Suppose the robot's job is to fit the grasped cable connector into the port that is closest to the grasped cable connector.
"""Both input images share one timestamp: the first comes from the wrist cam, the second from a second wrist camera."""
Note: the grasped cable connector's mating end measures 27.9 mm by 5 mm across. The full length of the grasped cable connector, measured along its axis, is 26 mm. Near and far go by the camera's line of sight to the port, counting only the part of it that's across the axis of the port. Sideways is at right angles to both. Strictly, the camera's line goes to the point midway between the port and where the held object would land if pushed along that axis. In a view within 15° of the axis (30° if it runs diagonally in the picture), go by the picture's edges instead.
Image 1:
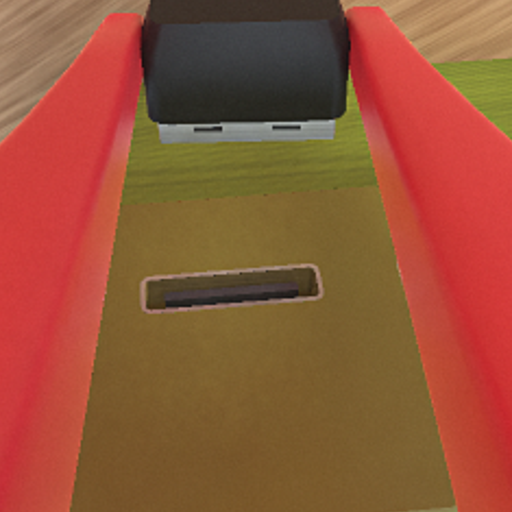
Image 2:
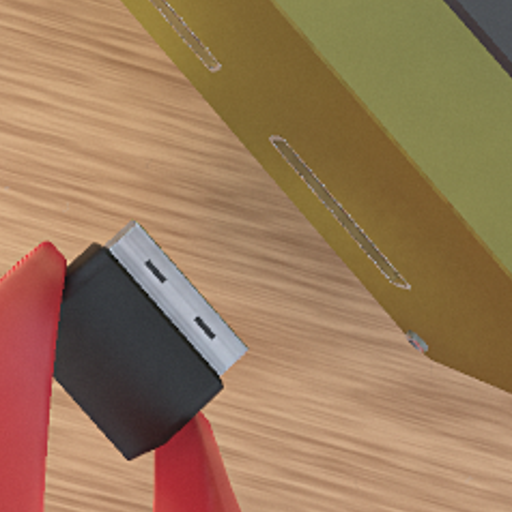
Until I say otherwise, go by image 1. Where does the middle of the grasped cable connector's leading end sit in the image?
[246, 131]
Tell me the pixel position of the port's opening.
[231, 288]
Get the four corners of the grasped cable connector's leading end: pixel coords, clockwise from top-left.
[161, 122], [332, 118], [335, 140], [159, 144]
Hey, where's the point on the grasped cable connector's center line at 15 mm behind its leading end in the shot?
[245, 61]
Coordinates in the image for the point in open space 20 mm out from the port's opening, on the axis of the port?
[231, 209]
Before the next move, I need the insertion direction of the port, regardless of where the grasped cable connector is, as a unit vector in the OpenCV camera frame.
[0.01, 0.78, 0.63]
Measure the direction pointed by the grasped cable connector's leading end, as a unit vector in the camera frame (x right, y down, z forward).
[0.03, 0.77, 0.63]
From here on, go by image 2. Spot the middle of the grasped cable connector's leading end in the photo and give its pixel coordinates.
[190, 283]
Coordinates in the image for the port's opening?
[338, 211]
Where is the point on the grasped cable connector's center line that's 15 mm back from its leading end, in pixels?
[123, 345]
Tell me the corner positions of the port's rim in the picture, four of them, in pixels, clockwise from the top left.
[271, 140], [282, 139], [408, 286], [392, 281]
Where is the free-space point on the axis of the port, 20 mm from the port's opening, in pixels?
[241, 297]
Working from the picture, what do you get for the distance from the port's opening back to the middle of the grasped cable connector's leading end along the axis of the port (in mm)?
23.4
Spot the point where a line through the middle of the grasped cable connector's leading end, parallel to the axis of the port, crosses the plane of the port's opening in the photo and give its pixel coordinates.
[294, 191]
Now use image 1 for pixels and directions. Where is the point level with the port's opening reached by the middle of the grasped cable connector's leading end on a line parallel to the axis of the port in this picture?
[245, 224]
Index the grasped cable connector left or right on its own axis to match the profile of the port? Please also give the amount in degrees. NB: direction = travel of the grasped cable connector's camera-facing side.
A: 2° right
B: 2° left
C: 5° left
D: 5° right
D
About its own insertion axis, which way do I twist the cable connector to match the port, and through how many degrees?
Counterclockwise, through 5 degrees.
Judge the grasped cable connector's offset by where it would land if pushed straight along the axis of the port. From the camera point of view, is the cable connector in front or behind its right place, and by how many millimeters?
Behind, 13.4 mm
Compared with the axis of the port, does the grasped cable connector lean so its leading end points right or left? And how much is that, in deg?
2° right
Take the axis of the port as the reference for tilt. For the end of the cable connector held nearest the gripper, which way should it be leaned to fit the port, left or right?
right
